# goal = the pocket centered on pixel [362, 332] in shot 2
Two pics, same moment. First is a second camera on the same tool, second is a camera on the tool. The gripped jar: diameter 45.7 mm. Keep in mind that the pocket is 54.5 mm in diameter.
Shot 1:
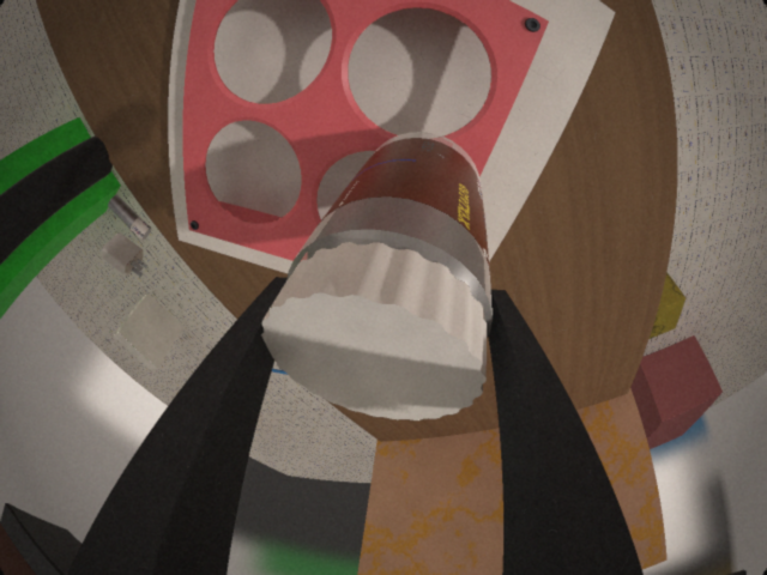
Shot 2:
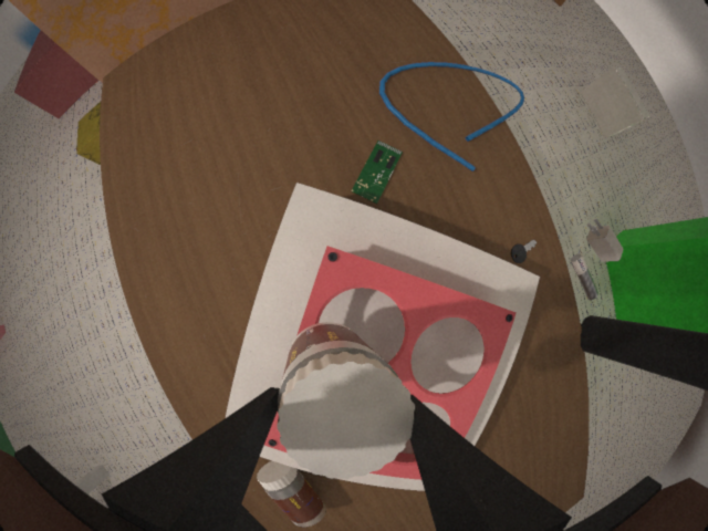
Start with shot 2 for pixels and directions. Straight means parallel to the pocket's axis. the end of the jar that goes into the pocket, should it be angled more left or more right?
right

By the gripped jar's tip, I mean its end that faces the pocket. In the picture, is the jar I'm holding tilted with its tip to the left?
Yes

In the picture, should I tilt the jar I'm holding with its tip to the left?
No

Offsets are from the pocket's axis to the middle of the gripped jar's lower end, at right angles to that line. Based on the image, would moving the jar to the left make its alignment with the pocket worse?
Yes

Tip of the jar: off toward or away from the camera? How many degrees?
Away, 2°

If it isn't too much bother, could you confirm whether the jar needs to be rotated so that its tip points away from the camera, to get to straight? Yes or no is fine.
No

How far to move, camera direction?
13 mm toward the camera.

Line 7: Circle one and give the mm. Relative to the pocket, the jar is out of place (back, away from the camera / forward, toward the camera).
Back, away from the camera, 13 mm
